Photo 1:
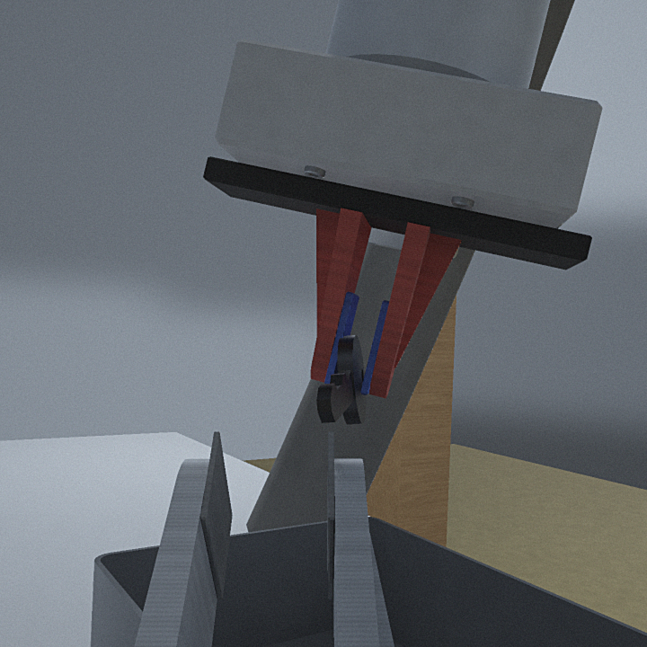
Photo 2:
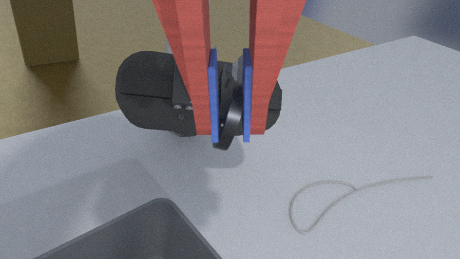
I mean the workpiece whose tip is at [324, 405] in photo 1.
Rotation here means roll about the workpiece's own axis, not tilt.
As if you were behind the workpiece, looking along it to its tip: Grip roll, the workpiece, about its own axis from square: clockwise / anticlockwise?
clockwise
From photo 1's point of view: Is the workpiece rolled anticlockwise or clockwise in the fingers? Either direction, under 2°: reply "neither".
anticlockwise
